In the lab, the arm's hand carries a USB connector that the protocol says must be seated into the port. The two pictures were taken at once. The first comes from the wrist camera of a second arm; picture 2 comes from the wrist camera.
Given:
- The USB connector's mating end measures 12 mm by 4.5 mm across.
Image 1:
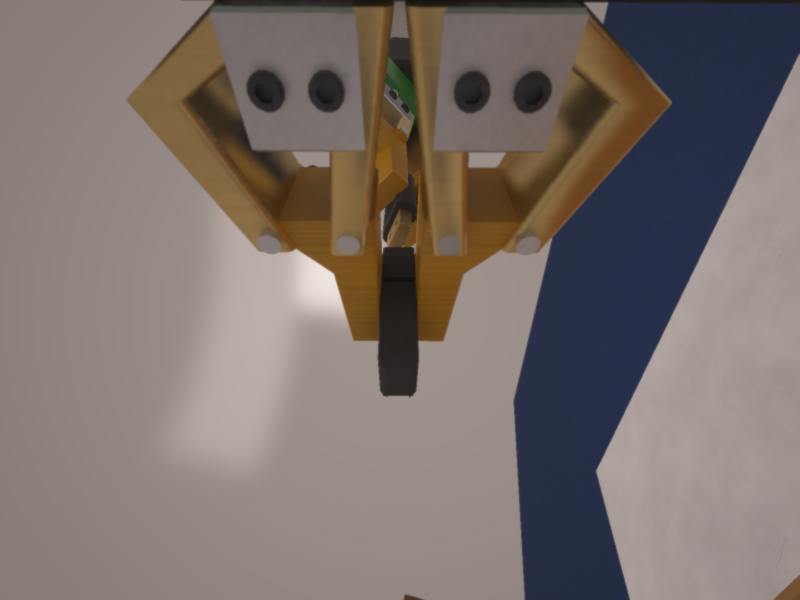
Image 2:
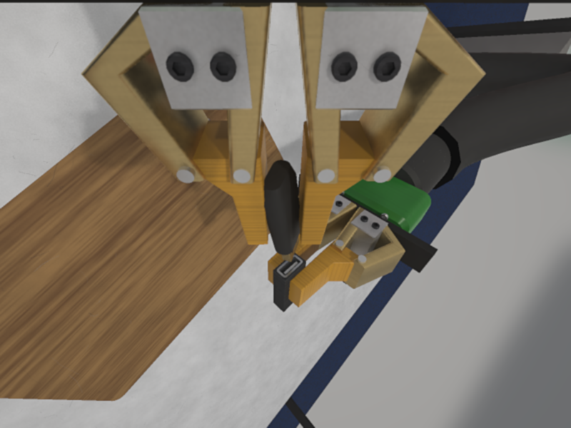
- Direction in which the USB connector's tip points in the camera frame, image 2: [0.11, 0.57, 0.82]
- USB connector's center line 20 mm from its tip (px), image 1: [399, 215]
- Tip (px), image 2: [291, 250]
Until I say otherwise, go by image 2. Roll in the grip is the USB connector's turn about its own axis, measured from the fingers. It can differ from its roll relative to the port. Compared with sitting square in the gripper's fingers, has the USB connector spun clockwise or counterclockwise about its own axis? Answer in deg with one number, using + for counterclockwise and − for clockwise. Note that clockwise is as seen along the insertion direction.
-21
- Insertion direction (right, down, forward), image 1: [0.00, 0.75, -0.66]
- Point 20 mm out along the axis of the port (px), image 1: [398, 228]
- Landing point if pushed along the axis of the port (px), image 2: [289, 265]
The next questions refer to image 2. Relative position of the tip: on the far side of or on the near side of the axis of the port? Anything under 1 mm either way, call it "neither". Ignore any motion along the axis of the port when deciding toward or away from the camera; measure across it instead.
neither
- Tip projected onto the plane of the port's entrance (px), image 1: [398, 267]
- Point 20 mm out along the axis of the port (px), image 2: [291, 242]
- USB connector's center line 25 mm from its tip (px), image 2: [285, 221]
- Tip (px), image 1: [399, 239]
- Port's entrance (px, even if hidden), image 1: [398, 267]
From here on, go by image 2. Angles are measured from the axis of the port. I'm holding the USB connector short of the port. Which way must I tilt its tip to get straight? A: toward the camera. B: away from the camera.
A
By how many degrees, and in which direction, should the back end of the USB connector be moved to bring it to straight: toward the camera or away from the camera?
8°, away from the camera
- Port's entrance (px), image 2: [289, 265]
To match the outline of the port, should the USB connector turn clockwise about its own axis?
Yes
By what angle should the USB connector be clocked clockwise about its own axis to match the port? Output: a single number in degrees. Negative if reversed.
+23
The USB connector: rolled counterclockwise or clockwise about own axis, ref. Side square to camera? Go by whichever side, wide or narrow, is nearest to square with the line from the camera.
Clockwise
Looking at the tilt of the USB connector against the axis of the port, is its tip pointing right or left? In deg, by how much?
7° right
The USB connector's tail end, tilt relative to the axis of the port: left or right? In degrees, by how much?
7° left
